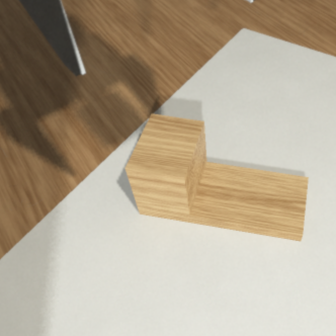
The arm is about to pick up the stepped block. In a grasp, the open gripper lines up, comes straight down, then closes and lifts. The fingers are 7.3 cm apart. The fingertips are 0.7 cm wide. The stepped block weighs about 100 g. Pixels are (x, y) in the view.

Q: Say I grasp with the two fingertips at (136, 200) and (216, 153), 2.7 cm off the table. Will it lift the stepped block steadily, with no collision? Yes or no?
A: No
